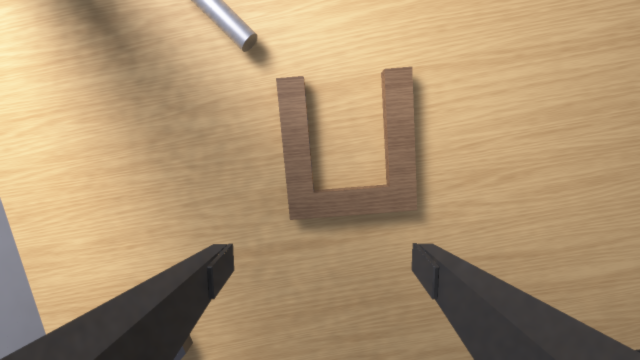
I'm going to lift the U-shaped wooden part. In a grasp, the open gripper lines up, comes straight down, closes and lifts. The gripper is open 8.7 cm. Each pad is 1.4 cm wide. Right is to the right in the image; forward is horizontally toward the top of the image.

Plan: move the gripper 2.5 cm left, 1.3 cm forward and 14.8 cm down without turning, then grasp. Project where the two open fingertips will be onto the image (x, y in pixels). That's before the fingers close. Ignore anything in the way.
(255, 185) and (340, 185)

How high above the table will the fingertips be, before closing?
0.6 cm

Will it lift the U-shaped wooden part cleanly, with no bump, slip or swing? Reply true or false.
false

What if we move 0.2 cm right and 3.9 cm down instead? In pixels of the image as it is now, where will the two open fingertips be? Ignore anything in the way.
(256, 231) and (394, 231)

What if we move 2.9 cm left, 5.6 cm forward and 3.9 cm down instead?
(204, 143) and (346, 142)

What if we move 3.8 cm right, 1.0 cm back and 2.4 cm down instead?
(313, 256) and (463, 256)

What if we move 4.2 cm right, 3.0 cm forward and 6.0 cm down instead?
(319, 179) and (445, 179)

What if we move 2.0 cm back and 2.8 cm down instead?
(250, 270) and (395, 270)

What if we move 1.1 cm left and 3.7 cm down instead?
(235, 232) and (374, 232)

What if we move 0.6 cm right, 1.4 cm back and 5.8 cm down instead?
(269, 242) and (392, 241)

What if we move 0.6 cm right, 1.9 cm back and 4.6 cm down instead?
(266, 254) and (396, 254)
